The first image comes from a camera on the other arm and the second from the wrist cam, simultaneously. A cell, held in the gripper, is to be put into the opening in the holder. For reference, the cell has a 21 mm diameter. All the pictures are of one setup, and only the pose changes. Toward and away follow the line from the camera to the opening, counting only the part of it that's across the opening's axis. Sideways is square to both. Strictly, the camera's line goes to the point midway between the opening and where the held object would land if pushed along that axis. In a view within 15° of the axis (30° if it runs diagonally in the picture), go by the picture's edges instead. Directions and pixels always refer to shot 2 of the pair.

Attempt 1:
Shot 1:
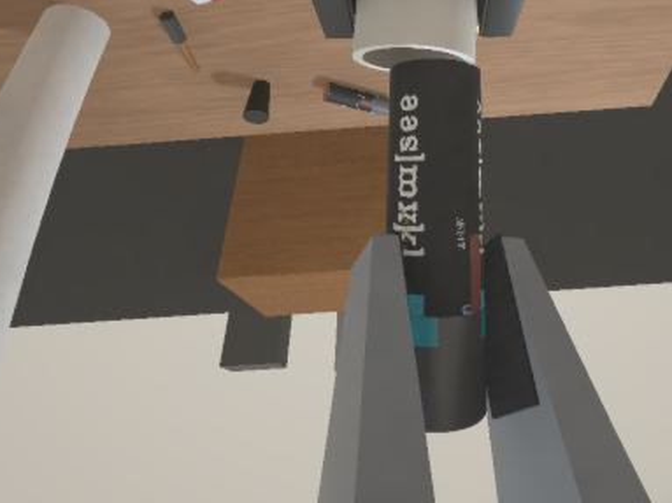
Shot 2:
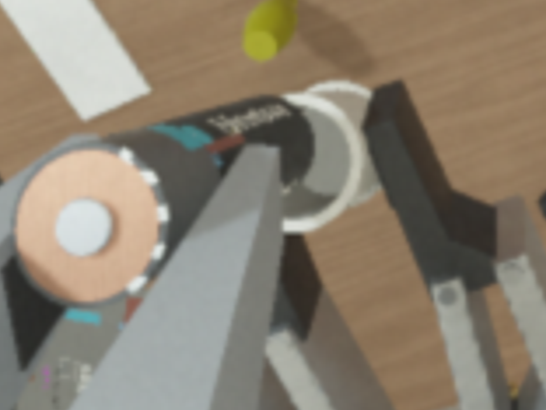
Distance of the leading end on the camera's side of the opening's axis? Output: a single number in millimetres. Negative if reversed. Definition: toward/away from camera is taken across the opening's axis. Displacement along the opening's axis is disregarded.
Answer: -4.7

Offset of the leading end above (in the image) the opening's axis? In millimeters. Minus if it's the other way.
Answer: +5.1

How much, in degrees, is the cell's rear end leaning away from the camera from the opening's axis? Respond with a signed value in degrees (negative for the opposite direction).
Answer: +2
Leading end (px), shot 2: (265, 146)
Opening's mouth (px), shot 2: (295, 162)
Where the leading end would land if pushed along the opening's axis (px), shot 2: (266, 146)
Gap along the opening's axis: 0.7 mm

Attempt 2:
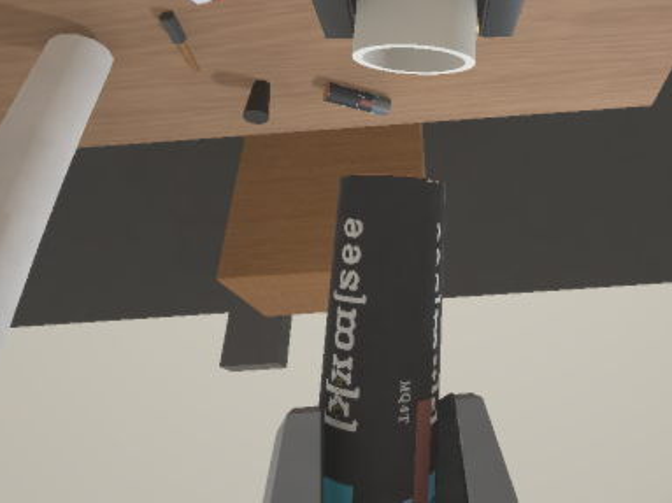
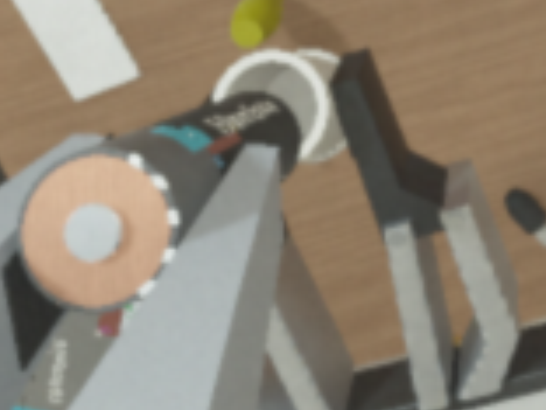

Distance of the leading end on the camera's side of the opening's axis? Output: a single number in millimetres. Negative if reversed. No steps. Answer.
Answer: +3.3

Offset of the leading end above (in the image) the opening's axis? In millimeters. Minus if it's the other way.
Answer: -6.2

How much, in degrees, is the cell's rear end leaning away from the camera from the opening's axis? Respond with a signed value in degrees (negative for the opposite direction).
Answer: 0
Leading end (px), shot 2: (251, 141)
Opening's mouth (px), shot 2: (269, 110)
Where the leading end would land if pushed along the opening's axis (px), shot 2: (285, 135)
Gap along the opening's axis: 26.1 mm
